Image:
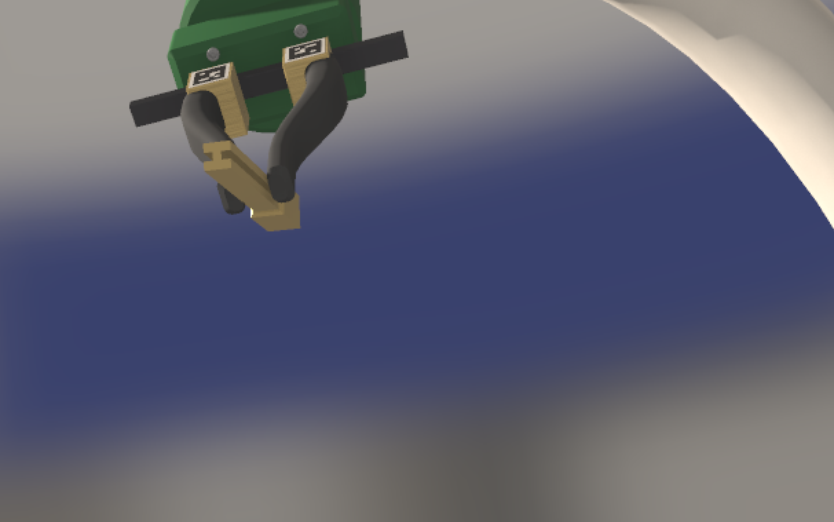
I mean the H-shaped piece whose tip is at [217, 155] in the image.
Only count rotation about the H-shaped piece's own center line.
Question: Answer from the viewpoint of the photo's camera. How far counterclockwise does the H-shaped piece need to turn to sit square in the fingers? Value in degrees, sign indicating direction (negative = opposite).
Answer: 8
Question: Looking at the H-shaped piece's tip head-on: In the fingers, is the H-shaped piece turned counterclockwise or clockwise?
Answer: Clockwise
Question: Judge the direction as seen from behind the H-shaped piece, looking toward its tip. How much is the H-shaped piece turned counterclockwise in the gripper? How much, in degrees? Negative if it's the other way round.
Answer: 8
